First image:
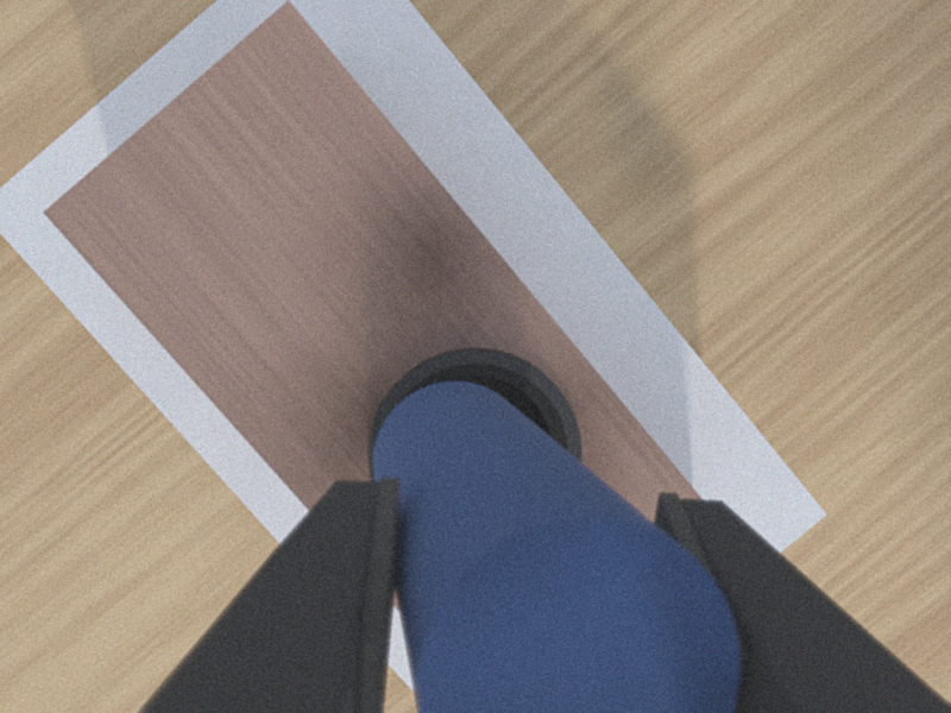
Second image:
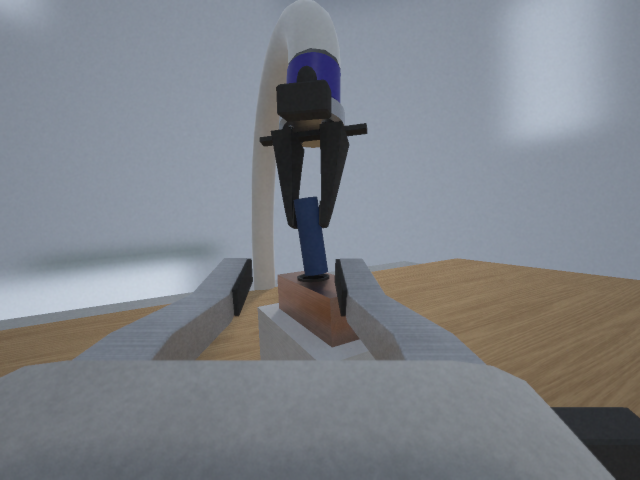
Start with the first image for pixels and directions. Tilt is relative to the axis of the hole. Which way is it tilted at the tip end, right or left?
left
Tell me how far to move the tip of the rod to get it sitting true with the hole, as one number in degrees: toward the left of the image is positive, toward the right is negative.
-6°
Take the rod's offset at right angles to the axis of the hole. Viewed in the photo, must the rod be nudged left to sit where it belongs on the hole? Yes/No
No
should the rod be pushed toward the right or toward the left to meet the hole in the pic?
toward the right
